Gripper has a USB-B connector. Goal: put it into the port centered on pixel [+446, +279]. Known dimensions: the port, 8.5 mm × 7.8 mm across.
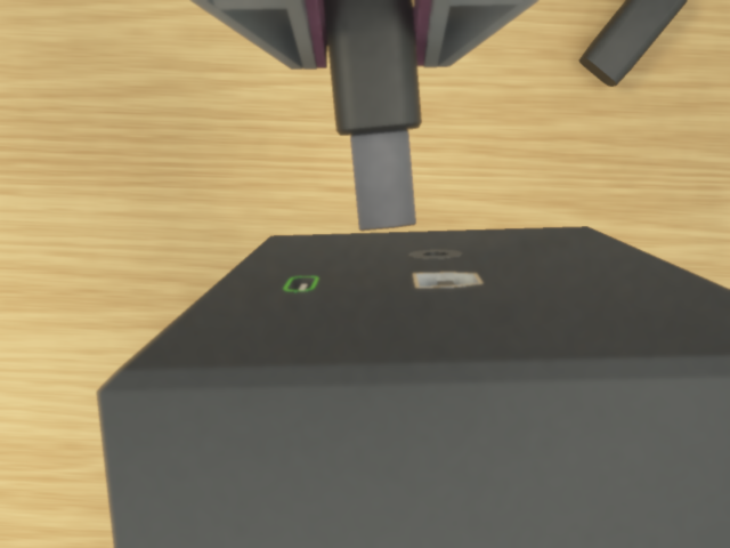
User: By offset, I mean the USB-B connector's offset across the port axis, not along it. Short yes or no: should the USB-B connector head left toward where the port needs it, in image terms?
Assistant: No

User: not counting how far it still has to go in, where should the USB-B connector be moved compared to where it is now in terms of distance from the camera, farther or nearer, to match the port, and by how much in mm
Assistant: farther, 1.4 mm

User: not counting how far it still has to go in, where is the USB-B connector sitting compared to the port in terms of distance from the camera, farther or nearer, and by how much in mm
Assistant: nearer, 1.4 mm

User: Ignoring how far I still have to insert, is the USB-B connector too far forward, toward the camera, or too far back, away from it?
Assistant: It's too far forward.

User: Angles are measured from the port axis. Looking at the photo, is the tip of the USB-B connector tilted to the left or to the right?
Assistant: To the right.

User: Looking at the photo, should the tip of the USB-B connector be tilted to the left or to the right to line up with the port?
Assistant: To the left.

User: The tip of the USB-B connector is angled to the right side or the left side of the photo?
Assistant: It is angled to the right side.
